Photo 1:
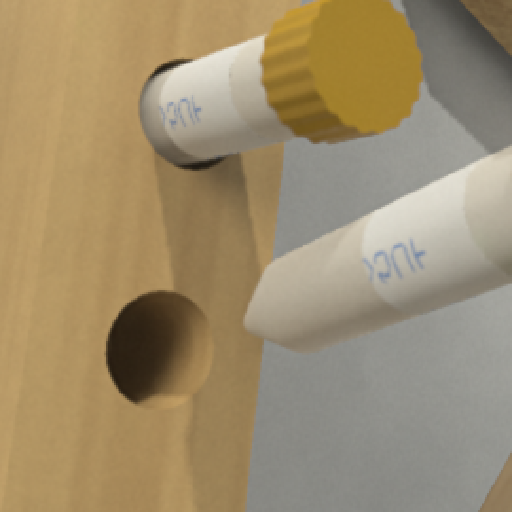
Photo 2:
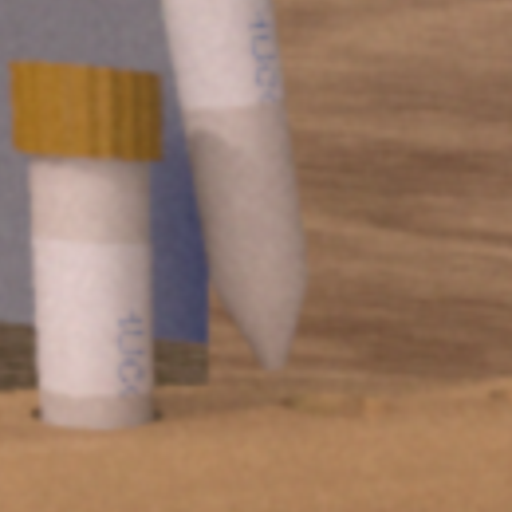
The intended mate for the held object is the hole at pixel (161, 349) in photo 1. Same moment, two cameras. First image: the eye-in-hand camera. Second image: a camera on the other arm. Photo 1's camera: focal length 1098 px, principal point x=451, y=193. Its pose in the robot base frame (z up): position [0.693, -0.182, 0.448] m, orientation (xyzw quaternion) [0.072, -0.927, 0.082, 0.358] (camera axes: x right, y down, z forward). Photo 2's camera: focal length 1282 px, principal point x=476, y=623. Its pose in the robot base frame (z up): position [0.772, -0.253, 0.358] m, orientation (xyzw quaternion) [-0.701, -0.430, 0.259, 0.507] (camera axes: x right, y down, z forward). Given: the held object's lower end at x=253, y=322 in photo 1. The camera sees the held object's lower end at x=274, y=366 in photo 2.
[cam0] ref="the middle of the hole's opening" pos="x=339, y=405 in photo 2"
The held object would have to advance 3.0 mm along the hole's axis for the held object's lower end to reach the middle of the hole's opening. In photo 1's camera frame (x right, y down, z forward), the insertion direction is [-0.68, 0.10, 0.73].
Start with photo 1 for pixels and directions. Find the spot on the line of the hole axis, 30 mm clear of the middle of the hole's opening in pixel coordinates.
x=306, y=350
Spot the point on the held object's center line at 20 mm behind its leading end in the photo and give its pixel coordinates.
x=346, y=284
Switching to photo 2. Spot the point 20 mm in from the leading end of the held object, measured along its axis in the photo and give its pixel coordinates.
x=249, y=204
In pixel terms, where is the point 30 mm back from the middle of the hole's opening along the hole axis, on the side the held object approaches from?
x=349, y=145
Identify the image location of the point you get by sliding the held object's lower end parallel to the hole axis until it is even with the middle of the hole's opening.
x=274, y=389
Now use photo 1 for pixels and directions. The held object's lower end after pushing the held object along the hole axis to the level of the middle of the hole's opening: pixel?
x=241, y=323
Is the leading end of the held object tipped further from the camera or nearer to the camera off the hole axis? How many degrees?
1 degree further
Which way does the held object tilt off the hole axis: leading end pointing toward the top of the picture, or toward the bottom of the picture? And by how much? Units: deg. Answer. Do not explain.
12 degrees down
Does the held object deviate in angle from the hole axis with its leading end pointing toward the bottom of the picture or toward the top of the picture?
Down
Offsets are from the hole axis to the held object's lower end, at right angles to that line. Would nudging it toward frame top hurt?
Yes
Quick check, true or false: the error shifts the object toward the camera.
False
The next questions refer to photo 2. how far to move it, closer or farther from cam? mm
closer, 8.0 mm
